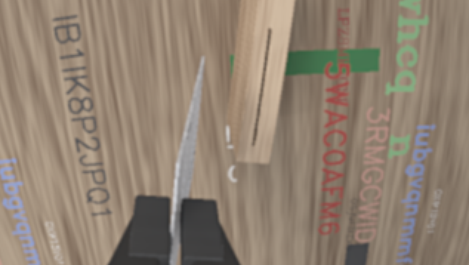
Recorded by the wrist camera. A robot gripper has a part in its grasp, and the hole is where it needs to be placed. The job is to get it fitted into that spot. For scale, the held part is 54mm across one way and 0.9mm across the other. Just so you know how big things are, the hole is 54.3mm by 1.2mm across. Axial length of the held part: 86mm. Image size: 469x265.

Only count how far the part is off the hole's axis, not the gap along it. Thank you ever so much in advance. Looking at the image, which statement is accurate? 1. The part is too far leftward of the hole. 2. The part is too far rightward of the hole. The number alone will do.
1
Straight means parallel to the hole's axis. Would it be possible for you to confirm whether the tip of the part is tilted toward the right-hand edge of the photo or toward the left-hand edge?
It is tilted toward the right-hand edge.
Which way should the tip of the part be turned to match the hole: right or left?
Left
